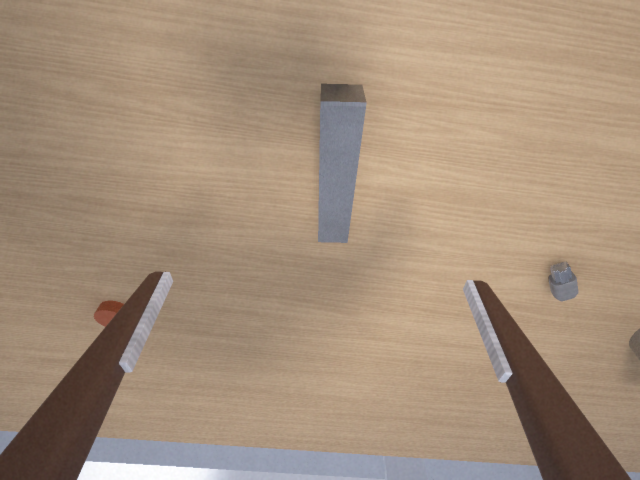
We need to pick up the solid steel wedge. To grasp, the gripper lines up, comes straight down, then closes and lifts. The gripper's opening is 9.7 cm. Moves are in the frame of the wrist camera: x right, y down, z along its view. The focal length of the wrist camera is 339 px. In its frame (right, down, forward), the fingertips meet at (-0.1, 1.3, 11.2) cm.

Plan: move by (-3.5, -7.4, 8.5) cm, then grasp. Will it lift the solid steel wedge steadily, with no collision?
No.
